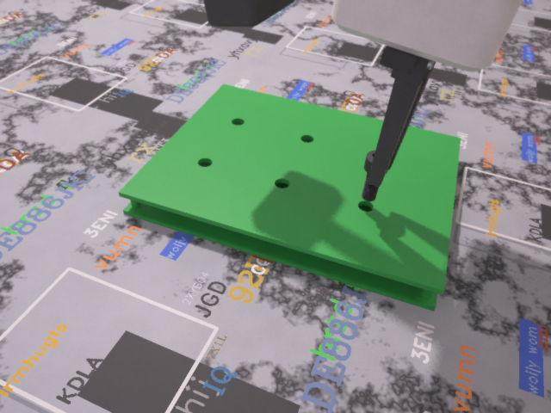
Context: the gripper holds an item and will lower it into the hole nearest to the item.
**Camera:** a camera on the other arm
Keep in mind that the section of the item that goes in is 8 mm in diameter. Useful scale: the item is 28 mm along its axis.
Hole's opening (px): (365, 206)
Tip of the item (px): (368, 197)
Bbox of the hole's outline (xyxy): [358, 200, 373, 211]
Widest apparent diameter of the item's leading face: 14 px
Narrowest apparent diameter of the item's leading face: 9 px
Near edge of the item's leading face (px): (367, 201)
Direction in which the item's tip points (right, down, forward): [-0.05, 0.73, 0.68]
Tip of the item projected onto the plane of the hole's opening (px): (365, 207)
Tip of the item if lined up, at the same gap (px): (368, 195)
